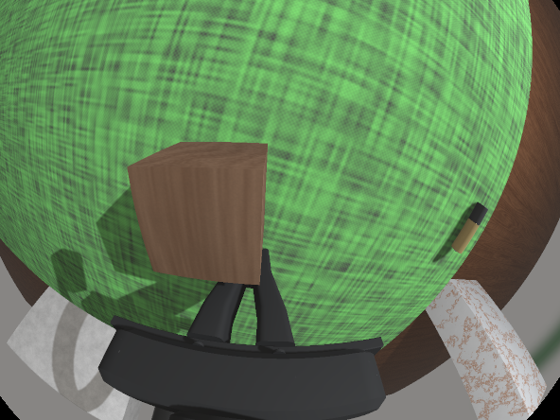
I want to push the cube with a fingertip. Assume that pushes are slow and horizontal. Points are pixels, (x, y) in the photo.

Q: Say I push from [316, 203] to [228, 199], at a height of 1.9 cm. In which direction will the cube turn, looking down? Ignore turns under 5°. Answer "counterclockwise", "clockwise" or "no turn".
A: no turn
